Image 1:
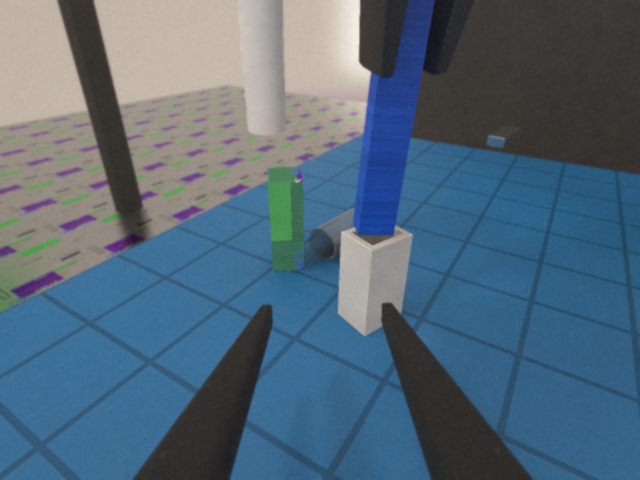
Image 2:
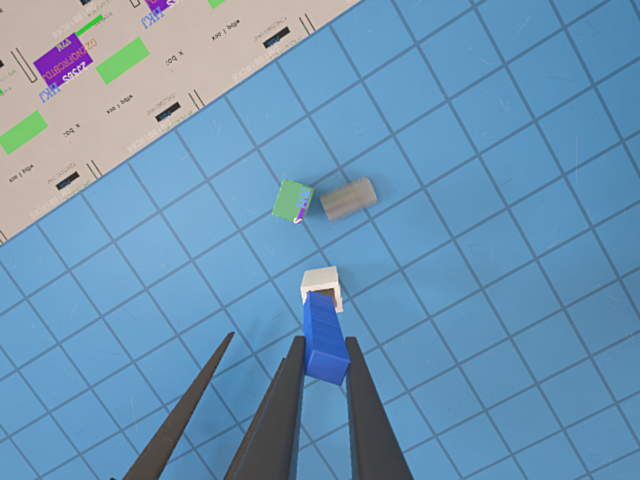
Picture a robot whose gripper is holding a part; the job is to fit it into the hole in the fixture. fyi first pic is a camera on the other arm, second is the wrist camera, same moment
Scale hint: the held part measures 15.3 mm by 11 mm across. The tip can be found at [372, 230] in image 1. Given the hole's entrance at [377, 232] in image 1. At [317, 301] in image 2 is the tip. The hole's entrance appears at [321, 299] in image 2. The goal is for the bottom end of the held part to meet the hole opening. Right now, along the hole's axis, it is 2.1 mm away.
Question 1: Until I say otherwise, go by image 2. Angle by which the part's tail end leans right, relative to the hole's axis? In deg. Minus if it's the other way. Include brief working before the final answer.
Tip at [317, 301]
50 mm back along its center line: [322, 332]
If it were straight, that would be at [315, 333]
The difference has a component of 7.0 px right
At about 2.03 px/mm, that's 7.0 / 2.03 = 3.4 mm
Its tail end leans asin(3.4 / 50) = 4° that way, so its tip points left
Answer: +4

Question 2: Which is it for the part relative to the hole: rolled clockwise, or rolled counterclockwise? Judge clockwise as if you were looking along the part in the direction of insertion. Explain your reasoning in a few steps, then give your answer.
Across its tip, its midline runs from [306, 297] to [328, 304]
Matched to the hole, that would run from [306, 303] to [328, 299]
So it's rolled about 29° clockwise
Answer: Clockwise

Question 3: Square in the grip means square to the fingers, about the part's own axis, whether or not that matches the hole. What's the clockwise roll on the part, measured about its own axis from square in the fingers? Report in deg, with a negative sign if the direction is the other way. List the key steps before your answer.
Across its tip, its midline runs from [306, 297] to [328, 304]
Square in the fingers, that would run from [306, 301] to [328, 301]
So it's rolled about 18° clockwise
Answer: +18

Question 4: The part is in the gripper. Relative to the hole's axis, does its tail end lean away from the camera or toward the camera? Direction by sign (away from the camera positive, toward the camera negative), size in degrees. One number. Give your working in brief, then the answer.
If it were straight, the part would be seen about 18° from end-on
It's seen about 18° from end-on
Its tail end leans 18 - 18 = 0°
Answer: 0
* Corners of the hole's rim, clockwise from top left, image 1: [352, 232], [380, 221], [401, 233], [372, 244]
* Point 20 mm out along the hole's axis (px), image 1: [381, 190]
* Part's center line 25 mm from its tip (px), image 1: [380, 174]
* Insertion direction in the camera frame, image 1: [-0.01, 0.87, 0.50]
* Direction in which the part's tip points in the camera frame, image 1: [-0.07, 0.88, 0.46]
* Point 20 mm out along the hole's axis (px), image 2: [321, 310]
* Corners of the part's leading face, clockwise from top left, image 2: [309, 290], [330, 297], [325, 311], [304, 305]
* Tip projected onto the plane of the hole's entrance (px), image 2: [317, 300]
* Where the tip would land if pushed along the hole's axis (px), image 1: [372, 234]

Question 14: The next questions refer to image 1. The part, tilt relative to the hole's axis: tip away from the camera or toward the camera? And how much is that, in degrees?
3° toward

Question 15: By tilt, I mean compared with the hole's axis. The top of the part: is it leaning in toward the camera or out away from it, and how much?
Out away from the camera, 3 degrees
